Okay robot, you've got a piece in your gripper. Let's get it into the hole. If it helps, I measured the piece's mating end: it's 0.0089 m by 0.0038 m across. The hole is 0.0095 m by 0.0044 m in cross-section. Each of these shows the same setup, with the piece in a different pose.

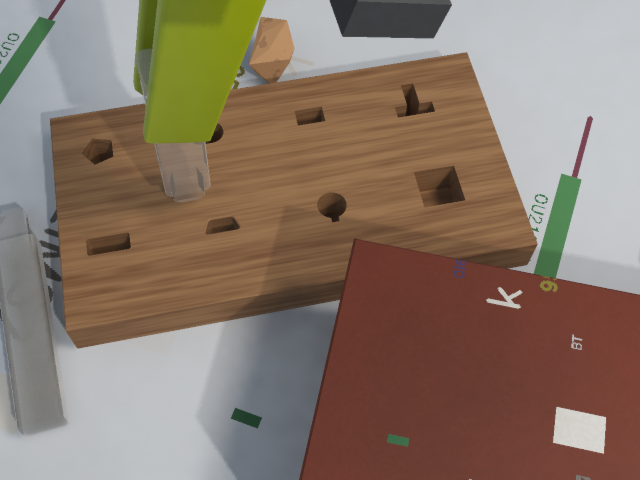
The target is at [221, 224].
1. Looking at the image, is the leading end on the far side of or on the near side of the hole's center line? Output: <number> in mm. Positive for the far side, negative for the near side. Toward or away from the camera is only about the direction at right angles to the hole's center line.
9.6
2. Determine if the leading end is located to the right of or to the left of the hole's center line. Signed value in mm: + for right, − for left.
-7.2
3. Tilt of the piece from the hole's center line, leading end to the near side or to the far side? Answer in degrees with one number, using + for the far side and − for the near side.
7
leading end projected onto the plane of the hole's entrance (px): [190, 200]

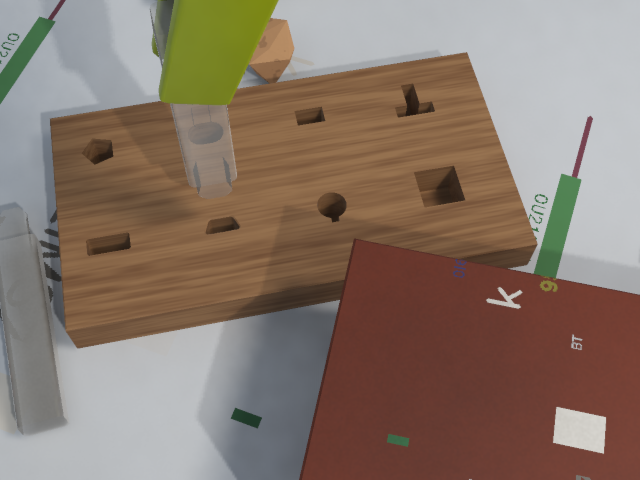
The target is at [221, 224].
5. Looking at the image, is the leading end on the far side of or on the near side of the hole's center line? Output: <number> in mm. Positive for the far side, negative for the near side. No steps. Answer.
0.0
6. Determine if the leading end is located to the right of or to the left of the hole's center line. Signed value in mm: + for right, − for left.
0.0
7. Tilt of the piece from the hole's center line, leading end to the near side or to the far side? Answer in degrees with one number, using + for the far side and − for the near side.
0
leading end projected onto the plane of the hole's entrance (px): [221, 224]
